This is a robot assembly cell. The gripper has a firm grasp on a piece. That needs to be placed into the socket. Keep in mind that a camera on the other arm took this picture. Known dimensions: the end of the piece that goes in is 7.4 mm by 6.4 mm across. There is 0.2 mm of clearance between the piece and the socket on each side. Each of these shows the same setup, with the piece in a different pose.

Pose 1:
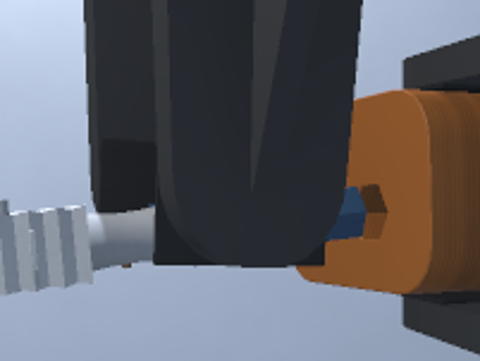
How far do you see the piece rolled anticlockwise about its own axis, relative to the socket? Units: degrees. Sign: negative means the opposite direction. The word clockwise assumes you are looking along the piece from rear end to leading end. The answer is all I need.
0.0
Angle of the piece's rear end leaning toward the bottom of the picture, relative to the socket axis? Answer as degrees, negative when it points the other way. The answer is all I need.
5.0
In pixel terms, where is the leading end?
(353, 211)
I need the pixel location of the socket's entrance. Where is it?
(369, 212)
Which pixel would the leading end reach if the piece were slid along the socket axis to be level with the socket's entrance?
(364, 211)

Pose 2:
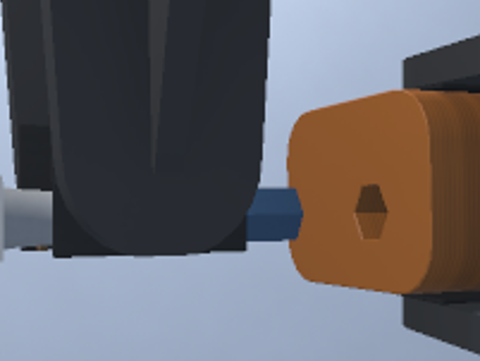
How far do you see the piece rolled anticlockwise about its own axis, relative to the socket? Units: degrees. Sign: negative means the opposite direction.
0.0
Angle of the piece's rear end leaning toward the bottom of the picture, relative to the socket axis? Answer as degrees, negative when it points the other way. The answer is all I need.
0.0
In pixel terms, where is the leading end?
(290, 213)
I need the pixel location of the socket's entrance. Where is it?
(369, 212)
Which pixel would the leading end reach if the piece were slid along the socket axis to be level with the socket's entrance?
(369, 212)

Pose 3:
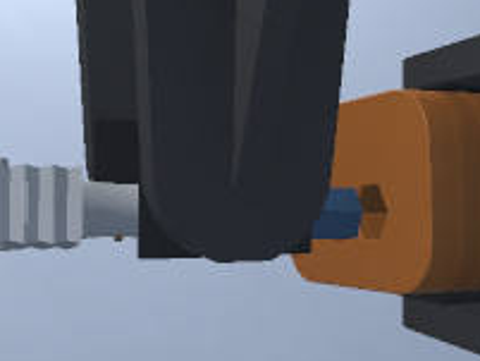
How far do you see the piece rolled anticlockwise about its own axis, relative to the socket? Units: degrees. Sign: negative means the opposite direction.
4.9
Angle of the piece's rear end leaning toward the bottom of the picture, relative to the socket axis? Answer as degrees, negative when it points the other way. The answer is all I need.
-1.6
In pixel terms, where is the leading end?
(350, 214)
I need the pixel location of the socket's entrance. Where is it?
(369, 212)
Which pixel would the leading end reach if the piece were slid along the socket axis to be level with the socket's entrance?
(362, 213)

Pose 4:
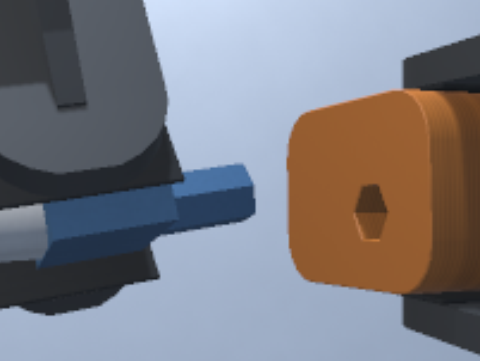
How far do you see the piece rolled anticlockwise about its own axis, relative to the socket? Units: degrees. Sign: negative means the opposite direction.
12.1
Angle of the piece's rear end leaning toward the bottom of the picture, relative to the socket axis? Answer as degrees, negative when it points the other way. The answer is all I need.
8.3
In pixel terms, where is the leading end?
(245, 192)
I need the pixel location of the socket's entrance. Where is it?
(369, 212)
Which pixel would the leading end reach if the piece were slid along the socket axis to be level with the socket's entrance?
(368, 191)

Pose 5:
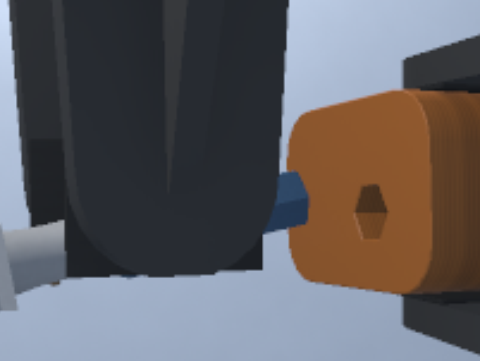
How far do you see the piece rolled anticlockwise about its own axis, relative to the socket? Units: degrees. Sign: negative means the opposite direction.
0.0
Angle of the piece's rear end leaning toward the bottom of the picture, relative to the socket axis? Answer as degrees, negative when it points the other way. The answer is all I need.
10.9
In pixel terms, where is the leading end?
(295, 197)
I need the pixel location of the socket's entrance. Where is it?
(369, 212)
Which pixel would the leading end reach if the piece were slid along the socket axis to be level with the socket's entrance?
(378, 196)

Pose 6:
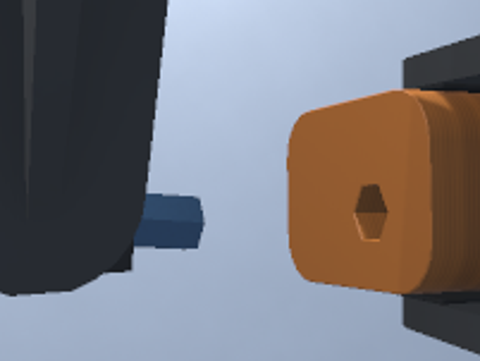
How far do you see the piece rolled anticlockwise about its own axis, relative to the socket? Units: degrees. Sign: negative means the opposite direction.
2.2
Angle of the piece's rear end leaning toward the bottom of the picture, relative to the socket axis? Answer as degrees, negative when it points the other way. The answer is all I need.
-4.1
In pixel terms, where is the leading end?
(192, 223)
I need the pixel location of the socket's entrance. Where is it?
(369, 212)
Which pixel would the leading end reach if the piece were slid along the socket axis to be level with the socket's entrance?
(345, 220)

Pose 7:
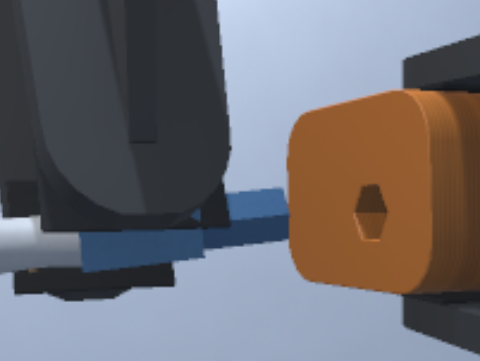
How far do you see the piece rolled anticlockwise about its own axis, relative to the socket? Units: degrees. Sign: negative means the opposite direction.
-0.1
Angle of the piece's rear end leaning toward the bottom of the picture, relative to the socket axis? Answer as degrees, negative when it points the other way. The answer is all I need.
5.4
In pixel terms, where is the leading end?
(282, 213)
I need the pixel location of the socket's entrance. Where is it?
(369, 212)
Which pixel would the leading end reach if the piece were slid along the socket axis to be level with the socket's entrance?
(369, 212)
